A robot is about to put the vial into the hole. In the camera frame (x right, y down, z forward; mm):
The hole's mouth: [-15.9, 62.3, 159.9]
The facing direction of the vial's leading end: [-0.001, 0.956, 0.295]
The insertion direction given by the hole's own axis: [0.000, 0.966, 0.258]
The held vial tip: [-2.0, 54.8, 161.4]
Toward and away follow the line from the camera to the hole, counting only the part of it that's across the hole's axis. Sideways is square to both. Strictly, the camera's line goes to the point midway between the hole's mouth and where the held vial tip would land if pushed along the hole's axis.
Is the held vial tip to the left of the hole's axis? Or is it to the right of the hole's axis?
right

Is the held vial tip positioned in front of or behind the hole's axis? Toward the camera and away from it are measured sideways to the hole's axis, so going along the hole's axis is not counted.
behind

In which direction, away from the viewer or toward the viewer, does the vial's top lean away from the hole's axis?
toward
